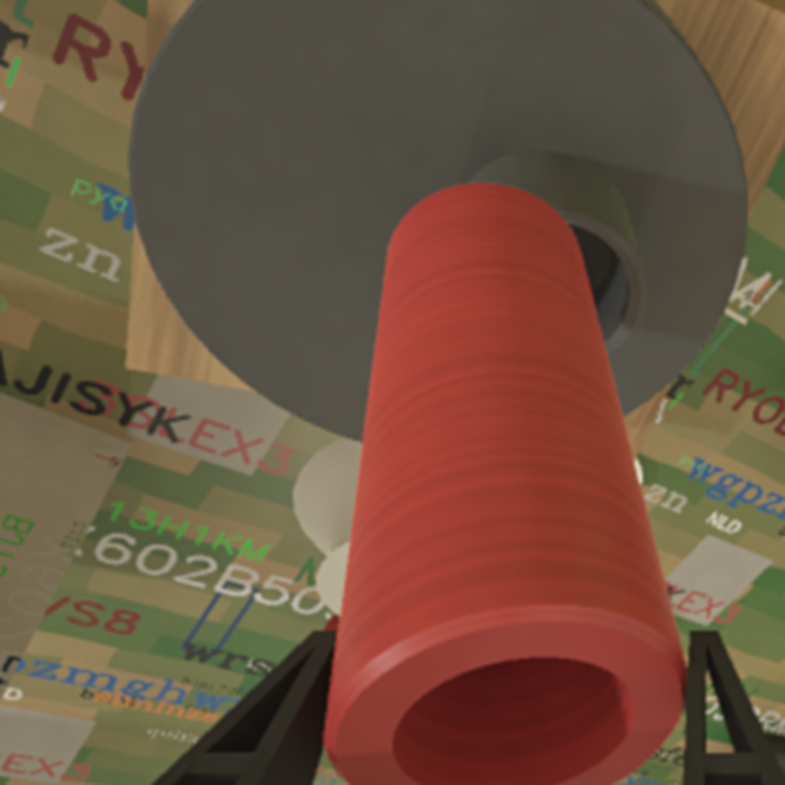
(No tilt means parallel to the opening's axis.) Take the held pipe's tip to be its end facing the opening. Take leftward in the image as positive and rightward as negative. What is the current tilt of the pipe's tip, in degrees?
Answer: 2°

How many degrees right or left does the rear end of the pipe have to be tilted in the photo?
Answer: 2° left.

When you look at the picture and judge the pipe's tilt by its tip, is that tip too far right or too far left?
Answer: The tip is too far left.

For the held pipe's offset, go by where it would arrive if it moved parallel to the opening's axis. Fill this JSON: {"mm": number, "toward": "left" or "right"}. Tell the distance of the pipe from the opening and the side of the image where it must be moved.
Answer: {"mm": 11.0, "toward": "right"}

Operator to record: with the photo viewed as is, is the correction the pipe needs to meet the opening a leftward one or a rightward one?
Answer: Rightward

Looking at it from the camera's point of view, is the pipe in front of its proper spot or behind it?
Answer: front

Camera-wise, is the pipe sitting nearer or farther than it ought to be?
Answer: nearer
